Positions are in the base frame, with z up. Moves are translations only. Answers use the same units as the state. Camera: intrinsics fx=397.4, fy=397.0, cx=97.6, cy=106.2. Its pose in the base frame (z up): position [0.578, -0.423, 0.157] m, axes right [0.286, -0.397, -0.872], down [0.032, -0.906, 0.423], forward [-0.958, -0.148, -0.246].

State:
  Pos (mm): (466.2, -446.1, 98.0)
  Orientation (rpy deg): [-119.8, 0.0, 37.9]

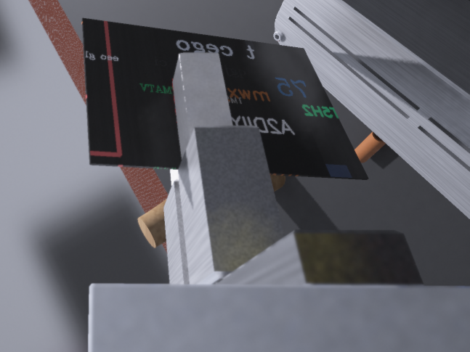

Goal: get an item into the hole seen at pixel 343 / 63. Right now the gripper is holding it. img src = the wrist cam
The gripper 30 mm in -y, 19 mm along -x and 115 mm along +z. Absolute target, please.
(447.2, -476.1, 213.0)
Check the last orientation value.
[-119.8, 0.0, 37.9]
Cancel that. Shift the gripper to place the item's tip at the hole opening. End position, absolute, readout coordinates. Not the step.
(459.2, -437.0, 80.4)
